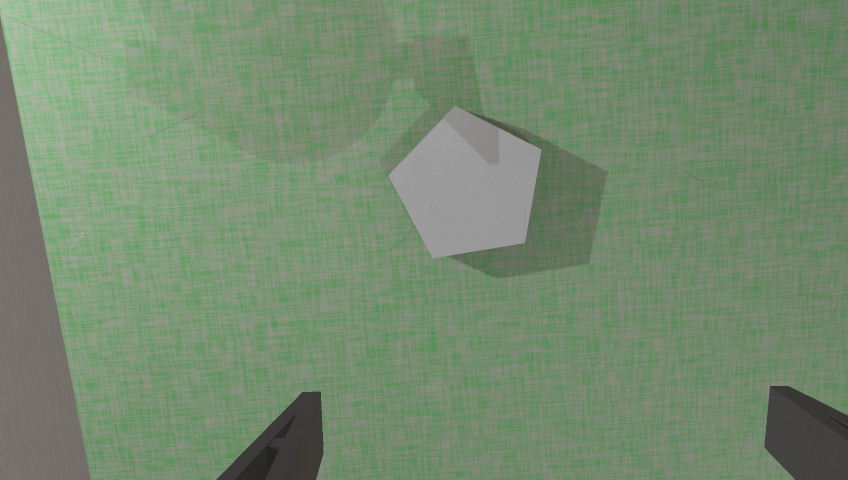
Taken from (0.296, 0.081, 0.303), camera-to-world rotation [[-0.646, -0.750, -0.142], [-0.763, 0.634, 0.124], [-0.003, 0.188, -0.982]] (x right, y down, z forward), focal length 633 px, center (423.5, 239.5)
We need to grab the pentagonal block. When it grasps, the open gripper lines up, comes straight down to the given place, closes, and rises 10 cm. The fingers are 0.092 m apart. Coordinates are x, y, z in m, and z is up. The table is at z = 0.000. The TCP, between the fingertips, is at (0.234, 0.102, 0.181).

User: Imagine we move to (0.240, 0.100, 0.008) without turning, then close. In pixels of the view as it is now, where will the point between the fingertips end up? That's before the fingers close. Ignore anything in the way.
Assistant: (471, 236)

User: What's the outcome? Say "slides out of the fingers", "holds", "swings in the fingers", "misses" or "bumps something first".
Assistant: holds

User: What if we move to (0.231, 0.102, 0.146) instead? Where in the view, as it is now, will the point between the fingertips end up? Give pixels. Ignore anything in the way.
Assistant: (525, 363)
